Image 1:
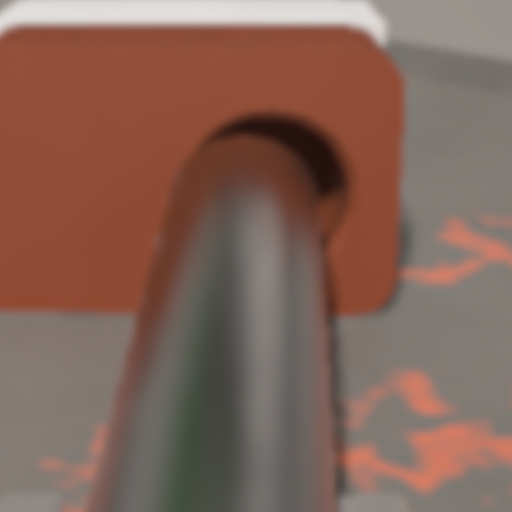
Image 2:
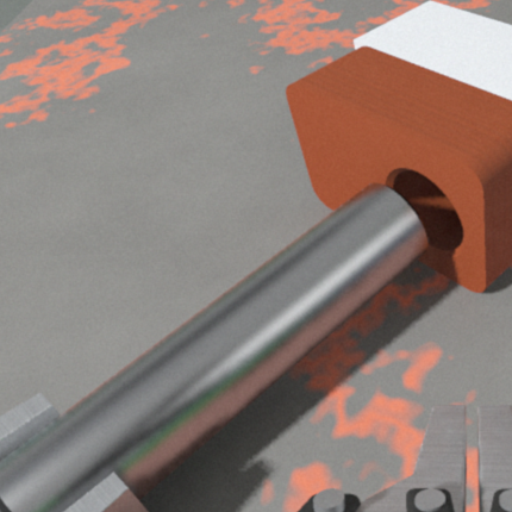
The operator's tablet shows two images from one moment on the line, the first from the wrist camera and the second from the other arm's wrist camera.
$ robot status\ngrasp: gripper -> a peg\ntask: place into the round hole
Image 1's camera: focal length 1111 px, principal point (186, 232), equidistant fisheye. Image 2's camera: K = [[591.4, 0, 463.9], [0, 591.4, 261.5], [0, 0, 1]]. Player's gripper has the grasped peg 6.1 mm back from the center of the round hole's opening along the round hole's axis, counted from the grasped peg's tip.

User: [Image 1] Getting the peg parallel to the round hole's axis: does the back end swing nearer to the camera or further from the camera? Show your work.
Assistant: Tip at (243, 203)
50 mm back along its center line: (232, 319)
If it were straight, that would be at (245, 298)
The difference has a component of 20.4 px further from the camera
At about 5.66 px/mm, that's 20.4 / 5.66 = 3.6 mm
Its back end leans asin(3.6 / 50) = 4° that way, so its tip points nearer to the camera
=> Nearer

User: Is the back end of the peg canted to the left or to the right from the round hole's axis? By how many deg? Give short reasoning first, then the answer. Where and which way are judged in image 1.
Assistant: Tip at (243, 203)
50 mm back along its center line: (232, 319)
If it were straight, that would be at (245, 298)
The difference has a component of 14.2 px to the left
At about 6.15 px/mm, that's 14.2 / 6.15 = 2.3 mm
Its back end leans asin(2.3 / 50) = 3° that way, so its tip points to the right
=> Left, 3°

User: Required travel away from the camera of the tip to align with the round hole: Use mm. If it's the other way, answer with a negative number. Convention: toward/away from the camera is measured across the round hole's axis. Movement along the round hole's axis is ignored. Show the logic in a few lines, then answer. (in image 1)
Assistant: Image 1: tip at (243, 203), round hole at (270, 197)
Image 2: tip at (400, 216), round hole at (423, 214)
Let g be the gap along the axis, d the offset away from image 1's camera, and s the offset to the right in image 1
s ≈ -5.5 mm
In image 1 it looks 0.8 mm out along the axis: 0.3 g + 0.95 d + 0.04 s = 0.8
In image 2 it looks 6.8 mm out along the axis: 0.86 g + 0.37 d - 0.36 s = 6.8
Solving: g = 6.0 mm, d = -0.8 mm
=> +0.8
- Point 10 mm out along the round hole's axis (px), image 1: (271, 212)
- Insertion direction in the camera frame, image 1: [0.04, -0.33, 0.94]
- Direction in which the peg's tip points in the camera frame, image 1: [0.08, -0.40, 0.91]
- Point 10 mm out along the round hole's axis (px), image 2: (404, 230)
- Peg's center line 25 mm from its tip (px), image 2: (346, 259)
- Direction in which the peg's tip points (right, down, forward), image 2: [0.66, -0.61, 0.44]
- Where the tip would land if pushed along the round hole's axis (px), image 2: (411, 207)
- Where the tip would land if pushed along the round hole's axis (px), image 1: (243, 195)
